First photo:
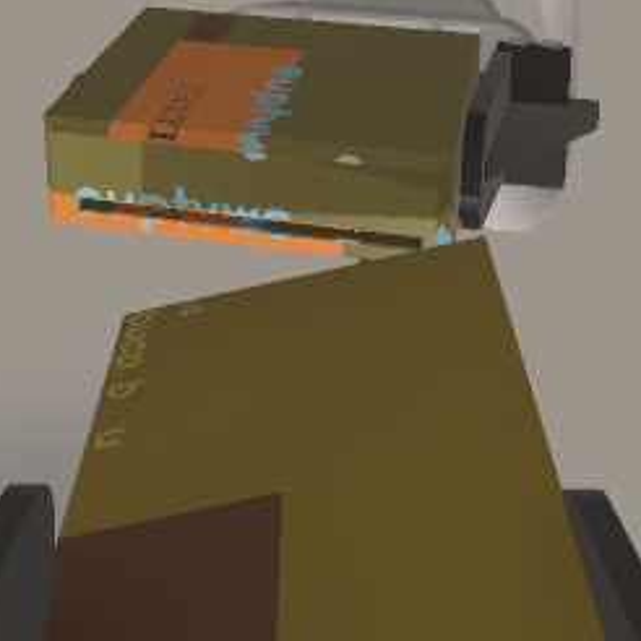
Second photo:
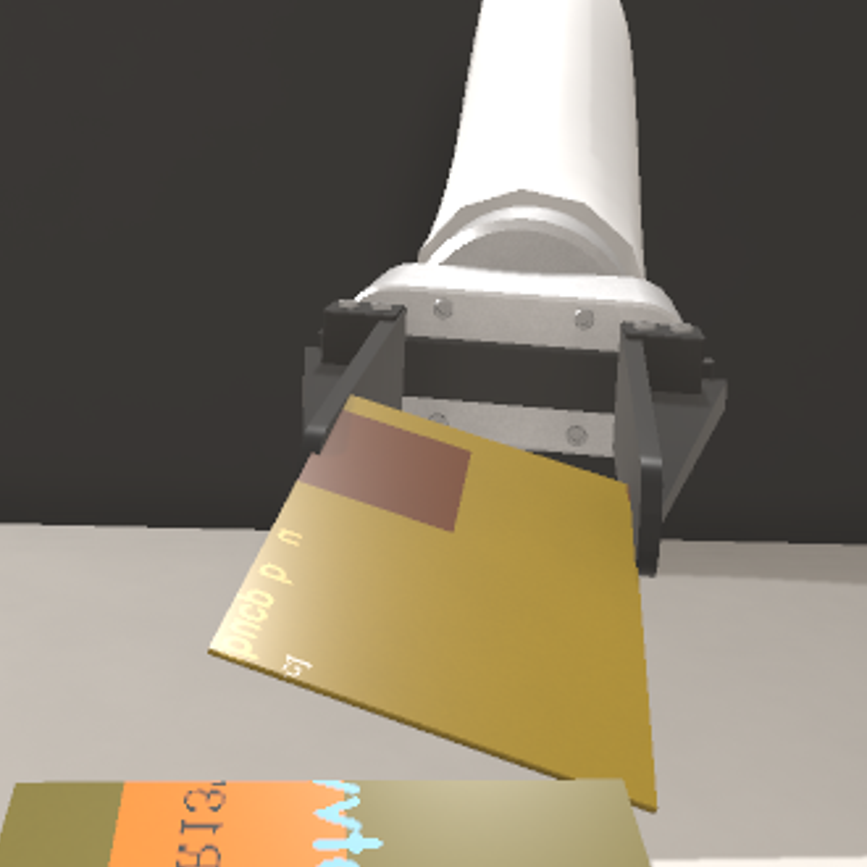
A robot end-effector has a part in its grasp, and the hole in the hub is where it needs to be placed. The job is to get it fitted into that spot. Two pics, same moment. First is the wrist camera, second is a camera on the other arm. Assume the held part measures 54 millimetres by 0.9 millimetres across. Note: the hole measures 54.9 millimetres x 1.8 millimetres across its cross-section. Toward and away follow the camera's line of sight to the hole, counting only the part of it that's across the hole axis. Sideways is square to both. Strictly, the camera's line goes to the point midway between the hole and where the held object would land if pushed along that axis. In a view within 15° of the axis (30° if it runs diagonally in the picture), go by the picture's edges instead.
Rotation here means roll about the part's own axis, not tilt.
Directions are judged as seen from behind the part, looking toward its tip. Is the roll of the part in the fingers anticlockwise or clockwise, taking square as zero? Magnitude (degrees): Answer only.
13.8° anticlockwise

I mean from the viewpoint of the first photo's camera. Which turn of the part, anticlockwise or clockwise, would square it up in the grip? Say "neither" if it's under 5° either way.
clockwise

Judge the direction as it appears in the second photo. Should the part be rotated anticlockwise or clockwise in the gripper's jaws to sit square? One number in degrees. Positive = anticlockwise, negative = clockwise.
13.8

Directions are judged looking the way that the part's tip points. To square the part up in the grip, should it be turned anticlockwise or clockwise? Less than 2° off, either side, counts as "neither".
clockwise
